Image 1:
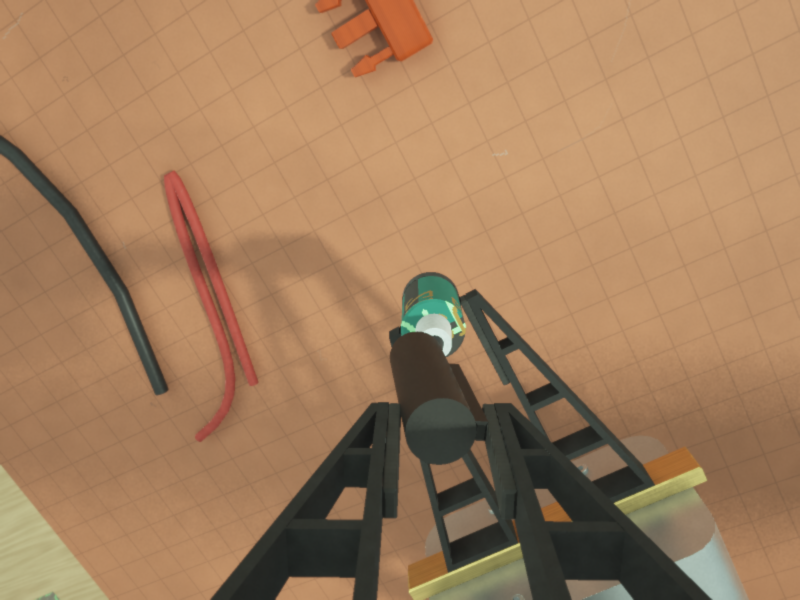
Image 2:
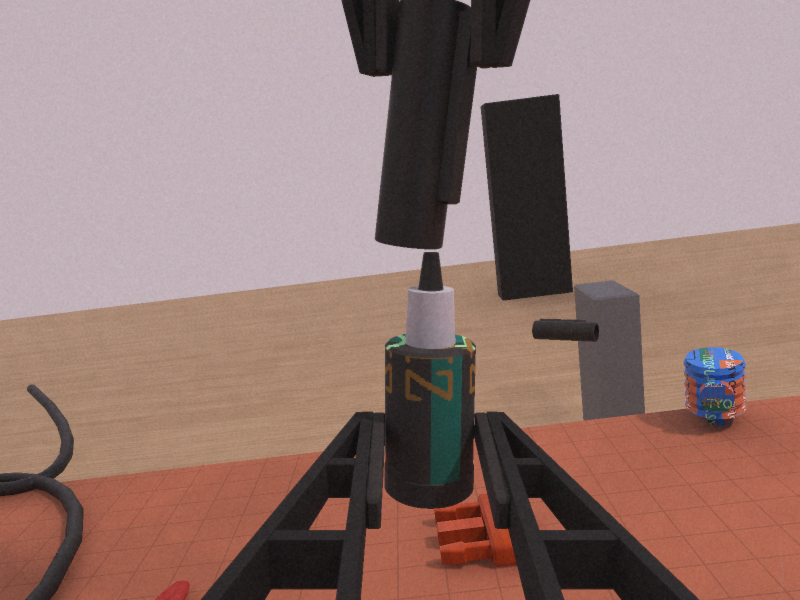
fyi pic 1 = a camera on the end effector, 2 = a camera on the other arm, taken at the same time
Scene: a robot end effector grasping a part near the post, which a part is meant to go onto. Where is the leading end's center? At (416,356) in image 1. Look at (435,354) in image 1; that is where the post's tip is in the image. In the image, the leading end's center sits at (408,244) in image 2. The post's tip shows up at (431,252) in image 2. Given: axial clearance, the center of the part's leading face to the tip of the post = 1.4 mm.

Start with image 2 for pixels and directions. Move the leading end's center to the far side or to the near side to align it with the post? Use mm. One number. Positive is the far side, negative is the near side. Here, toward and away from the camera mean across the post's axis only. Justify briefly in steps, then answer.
Image 2: leading end at (408,244), post at (431,252)
Image 1: leading end at (416,356), post at (435,354)
Let g be the gap along the axis, d the offset away from image 2's camera, and s the offset to the right in image 2
s ≈ -4.2 mm
In image 2 it looks 1.6 mm out along the axis: 0.99 g + 0.12 d = 1.6
In image 1 it looks 0.2 mm out along the axis: 0.36 g - 0.87 d - 0.32 s = 0.2
Solving: g = 1.4 mm, d = 1.9 mm
Final answer: -1.9
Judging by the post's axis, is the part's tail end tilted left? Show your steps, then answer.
Leading end at (408,244)
30 mm back along its center line: (427,75)
If it were straight, that would be at (408,74)
The difference has a component of 18.9 px right
At about 5.66 px/mm, that's 18.9 / 5.66 = 3.3 mm
Its tail end leans asin(3.3 / 30) = 6° that way, so its leading end points left
Final answer: no
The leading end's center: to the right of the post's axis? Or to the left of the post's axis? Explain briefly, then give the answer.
Leading end at (408,244), post at (431,252)
Gap along the axis ≈ 1.4 mm
Pushed straight on, it lands at (408,251)
Its miss has a component of 22.8 px left
Scale that way ≈ 5.43 px/mm
Offset = 22.8 / 5.43 = 4.2 mm
Final answer: left
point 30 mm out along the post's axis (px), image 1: (440,409)
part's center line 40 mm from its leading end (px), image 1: (439,428)
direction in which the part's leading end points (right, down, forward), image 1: [-0.08, -0.24, 0.97]
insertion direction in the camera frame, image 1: [0.02, -0.28, 0.96]
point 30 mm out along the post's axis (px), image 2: (432,81)
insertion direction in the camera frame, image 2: [0.00, 0.98, 0.19]
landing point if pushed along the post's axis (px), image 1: (416,354)
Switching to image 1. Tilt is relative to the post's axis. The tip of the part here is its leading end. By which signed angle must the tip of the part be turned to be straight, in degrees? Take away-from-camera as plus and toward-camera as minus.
-3°
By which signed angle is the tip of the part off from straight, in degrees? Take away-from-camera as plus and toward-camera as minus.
+3°
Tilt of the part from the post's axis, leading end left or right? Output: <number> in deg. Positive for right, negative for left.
-6
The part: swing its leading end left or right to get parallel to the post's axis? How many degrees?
right, 6°
